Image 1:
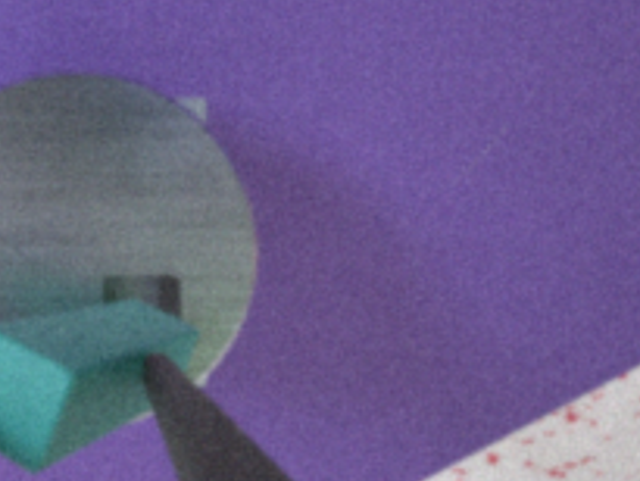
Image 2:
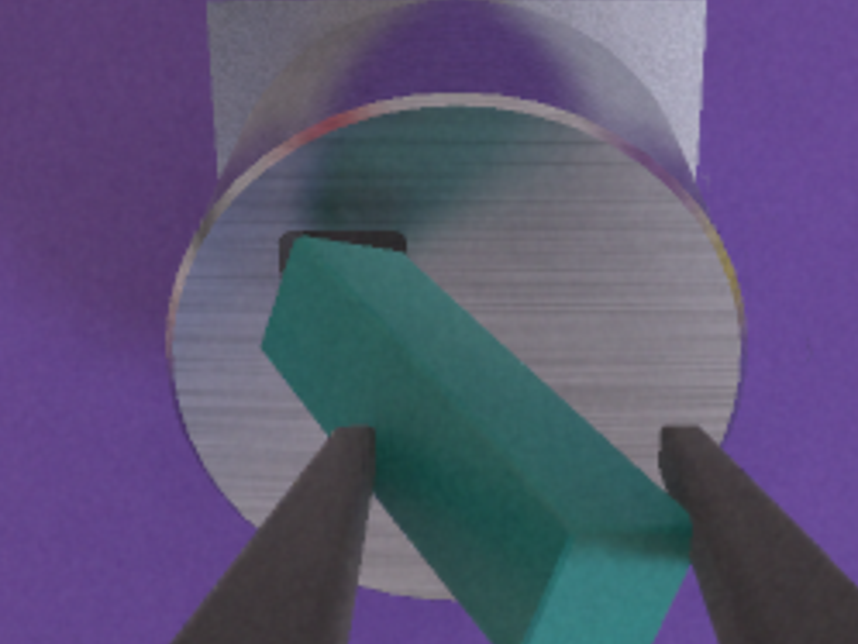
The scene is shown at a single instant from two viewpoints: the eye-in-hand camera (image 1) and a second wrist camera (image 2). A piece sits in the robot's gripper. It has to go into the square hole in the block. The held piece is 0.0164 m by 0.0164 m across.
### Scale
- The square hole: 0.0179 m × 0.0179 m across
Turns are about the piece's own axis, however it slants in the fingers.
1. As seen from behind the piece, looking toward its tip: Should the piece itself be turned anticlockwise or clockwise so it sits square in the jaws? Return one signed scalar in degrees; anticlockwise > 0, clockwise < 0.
+22

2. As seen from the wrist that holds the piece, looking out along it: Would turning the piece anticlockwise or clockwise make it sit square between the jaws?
anticlockwise

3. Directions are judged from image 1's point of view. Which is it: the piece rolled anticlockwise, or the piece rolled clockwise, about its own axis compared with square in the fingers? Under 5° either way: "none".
clockwise

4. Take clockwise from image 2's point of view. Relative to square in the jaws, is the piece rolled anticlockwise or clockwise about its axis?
clockwise
